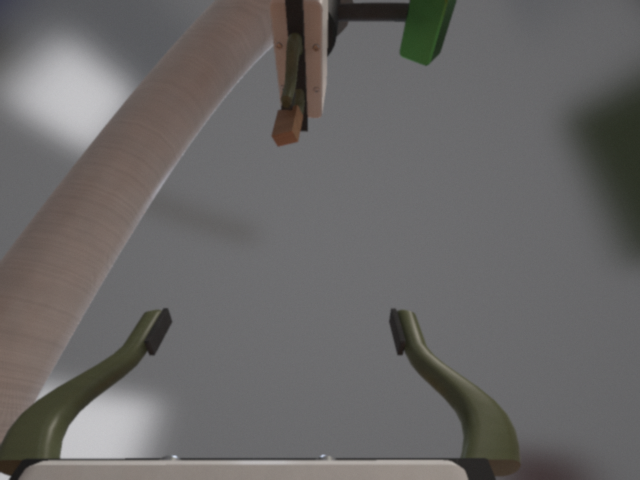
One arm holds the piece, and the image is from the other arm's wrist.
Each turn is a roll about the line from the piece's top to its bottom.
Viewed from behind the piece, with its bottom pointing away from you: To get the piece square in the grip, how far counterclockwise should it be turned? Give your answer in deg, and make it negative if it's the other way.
21
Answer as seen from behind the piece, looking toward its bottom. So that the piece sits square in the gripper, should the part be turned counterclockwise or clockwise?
Counterclockwise
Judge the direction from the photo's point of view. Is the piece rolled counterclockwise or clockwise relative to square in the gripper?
Counterclockwise
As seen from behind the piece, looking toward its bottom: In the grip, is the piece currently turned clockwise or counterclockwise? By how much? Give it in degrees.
21° clockwise
